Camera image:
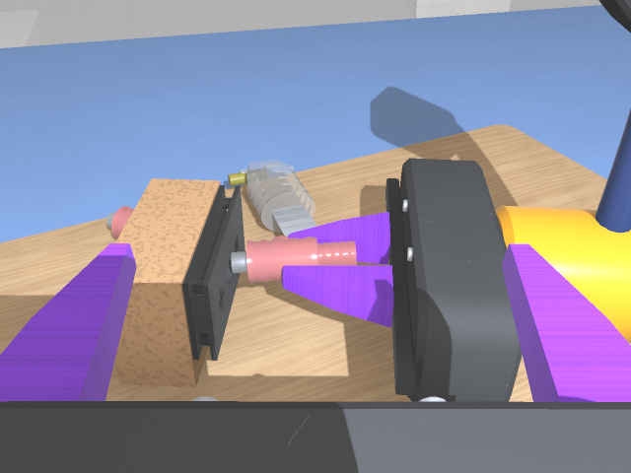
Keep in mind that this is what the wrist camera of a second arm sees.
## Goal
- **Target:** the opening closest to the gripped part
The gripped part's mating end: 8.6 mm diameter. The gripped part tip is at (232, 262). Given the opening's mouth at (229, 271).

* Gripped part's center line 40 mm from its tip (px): (331, 256)
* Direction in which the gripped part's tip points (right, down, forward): [-1.00, 0.06, 0.00]
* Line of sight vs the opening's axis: 79.4°
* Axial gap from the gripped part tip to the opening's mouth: 1 mm
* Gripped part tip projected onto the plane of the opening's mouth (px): (230, 262)
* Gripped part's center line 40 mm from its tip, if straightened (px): (331, 266)
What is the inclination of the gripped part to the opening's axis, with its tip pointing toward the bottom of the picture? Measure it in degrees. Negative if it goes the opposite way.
5.8
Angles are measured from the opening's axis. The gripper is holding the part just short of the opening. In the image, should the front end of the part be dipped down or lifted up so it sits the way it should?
up
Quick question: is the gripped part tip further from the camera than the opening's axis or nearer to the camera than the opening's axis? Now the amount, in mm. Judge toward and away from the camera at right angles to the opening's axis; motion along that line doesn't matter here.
Further, 2 mm
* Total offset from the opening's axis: 4 mm
